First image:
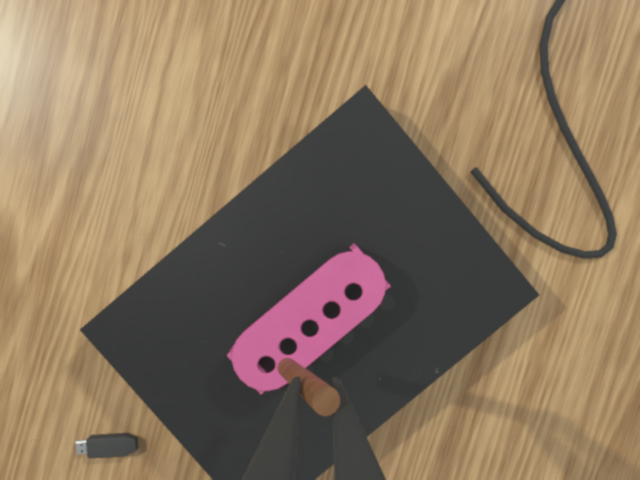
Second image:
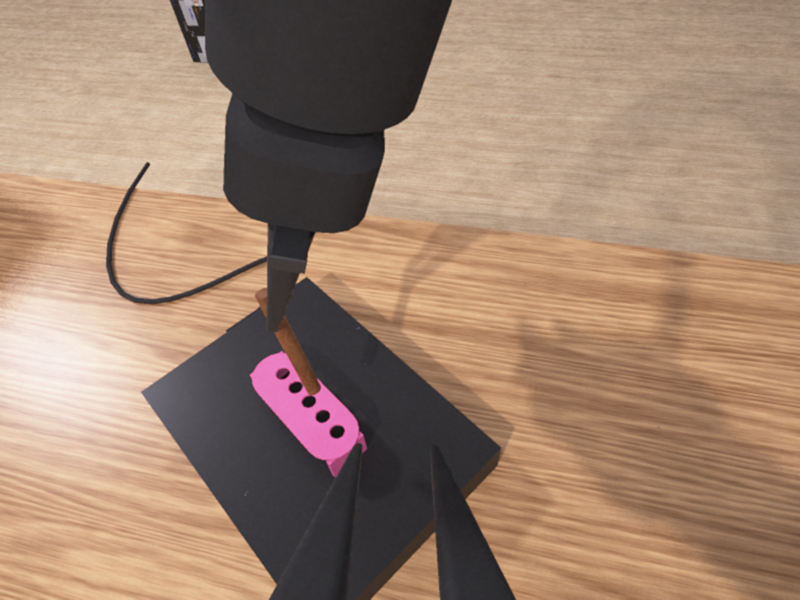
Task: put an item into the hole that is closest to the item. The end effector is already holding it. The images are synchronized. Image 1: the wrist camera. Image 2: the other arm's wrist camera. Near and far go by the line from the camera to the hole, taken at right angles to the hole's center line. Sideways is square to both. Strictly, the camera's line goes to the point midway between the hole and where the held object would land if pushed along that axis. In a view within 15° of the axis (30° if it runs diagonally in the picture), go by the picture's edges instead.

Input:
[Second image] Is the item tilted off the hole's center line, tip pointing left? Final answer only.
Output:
no
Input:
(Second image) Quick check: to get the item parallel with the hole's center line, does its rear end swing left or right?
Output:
right
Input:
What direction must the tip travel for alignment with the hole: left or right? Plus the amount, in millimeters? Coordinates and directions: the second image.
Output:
left, 1 mm
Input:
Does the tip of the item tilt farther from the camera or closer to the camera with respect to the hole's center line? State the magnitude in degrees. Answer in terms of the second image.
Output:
closer, 15.6 deg
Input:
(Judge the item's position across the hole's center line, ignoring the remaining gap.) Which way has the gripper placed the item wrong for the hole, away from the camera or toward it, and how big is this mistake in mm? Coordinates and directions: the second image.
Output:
Away from the camera, 1 mm.
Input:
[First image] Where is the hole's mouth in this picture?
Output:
(288, 347)
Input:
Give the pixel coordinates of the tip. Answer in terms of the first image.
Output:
(287, 367)
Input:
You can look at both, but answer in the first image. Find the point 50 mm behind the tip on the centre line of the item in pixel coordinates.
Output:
(312, 389)
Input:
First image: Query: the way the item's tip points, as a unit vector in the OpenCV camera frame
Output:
[-0.22, 0.11, 0.97]
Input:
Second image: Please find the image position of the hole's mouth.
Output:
(322, 415)
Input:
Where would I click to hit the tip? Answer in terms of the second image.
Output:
(314, 389)
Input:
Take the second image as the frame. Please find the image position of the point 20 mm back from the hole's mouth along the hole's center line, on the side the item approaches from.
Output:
(316, 399)
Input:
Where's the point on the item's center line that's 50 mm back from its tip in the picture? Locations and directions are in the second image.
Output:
(278, 322)
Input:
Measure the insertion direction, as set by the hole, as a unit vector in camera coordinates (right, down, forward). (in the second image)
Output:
[0.06, 0.61, 0.79]
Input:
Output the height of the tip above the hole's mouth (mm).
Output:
29 mm
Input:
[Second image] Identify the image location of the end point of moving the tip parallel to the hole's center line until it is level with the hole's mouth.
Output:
(323, 413)
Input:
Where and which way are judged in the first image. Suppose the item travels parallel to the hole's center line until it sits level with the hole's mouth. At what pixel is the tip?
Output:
(291, 348)
